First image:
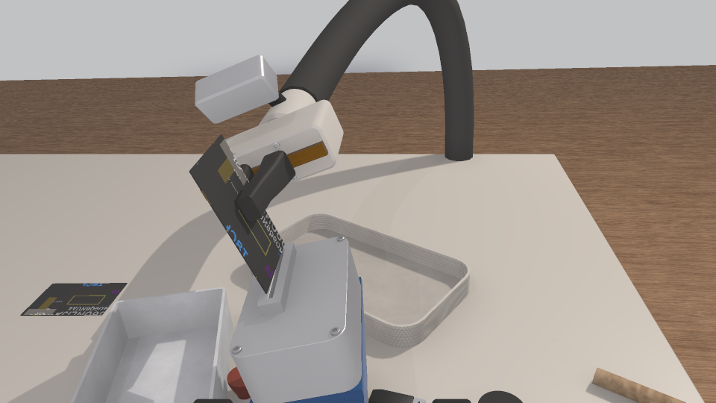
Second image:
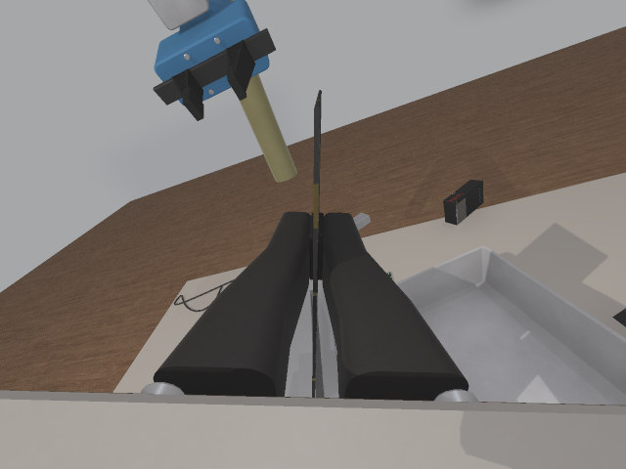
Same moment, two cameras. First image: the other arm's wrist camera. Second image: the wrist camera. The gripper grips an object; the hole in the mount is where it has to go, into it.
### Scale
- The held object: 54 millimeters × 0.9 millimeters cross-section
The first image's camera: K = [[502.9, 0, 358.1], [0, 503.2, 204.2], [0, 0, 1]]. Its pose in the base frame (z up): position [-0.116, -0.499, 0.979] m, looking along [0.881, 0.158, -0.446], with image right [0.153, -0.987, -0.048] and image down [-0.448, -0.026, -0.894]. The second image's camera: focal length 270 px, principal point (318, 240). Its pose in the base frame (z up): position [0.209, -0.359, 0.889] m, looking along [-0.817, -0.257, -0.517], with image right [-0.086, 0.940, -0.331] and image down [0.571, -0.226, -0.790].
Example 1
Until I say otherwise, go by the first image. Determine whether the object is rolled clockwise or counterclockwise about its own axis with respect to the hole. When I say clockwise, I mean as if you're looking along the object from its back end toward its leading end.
clockwise
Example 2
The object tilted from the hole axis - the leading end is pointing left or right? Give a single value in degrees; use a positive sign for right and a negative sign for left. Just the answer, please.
9
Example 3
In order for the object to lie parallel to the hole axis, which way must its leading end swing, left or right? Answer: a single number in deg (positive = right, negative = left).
-9
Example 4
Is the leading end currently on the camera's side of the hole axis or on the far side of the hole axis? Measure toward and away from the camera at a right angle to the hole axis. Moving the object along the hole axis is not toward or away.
far side
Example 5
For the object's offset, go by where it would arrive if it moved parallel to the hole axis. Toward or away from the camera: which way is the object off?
Away from the camera
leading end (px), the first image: (276, 267)
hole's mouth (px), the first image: (276, 271)
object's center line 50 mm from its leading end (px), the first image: (237, 203)
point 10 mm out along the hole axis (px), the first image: (272, 258)
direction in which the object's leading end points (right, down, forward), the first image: [0.39, 0.82, 0.42]
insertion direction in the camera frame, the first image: [0.23, 0.87, 0.43]
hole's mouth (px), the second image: (315, 334)
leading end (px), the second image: (315, 334)
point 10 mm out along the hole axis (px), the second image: (311, 318)
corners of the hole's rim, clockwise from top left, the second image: (310, 289), (315, 288), (324, 404), (316, 405)
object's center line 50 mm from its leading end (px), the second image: (317, 226)
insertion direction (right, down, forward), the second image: [0.15, 0.83, 0.53]
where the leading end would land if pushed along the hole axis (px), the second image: (316, 337)
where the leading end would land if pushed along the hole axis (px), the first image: (277, 270)
